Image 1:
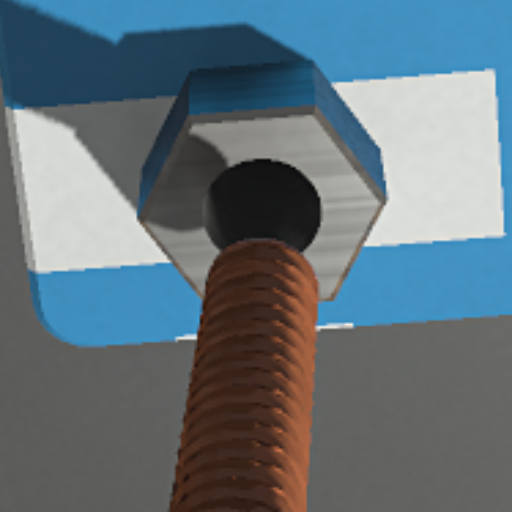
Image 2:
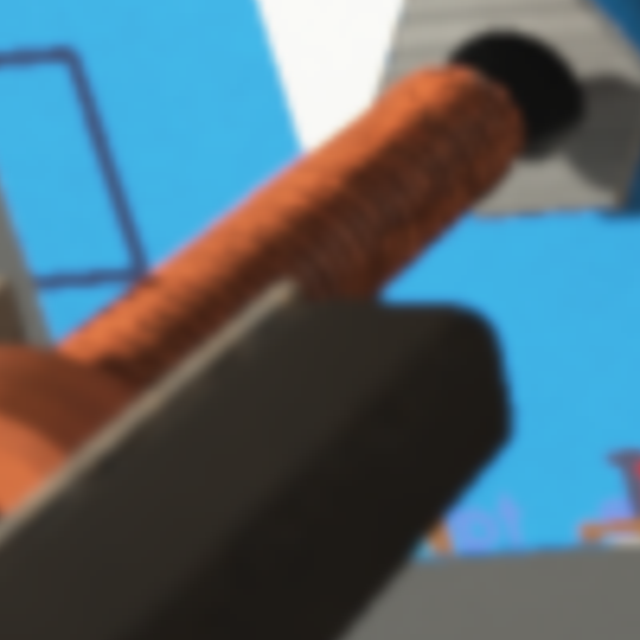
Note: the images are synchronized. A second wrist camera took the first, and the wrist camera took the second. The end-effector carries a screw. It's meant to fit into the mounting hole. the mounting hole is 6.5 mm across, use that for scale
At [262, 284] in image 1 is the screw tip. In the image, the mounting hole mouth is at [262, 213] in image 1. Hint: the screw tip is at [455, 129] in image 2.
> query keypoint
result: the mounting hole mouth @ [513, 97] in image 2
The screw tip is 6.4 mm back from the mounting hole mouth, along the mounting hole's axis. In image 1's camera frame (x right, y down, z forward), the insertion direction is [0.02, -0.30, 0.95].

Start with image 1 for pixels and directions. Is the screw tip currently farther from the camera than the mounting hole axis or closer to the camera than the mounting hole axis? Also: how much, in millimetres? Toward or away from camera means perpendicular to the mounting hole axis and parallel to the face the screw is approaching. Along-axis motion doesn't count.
farther, 1 mm
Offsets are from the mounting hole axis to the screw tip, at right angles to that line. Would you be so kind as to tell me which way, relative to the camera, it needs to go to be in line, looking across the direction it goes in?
Toward the camera
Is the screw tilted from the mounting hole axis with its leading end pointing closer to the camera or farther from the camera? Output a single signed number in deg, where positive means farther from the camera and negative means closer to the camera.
-3
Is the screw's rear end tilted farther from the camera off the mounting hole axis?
yes
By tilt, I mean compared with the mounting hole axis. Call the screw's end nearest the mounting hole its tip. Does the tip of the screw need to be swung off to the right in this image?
No.
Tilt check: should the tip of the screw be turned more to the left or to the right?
left
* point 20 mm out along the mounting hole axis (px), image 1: [267, 423]
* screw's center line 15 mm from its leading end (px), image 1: [242, 470]
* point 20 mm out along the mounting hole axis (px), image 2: [319, 261]
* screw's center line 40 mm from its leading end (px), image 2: [22, 492]
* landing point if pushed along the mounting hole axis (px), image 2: [512, 82]
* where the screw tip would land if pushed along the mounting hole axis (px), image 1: [260, 224]
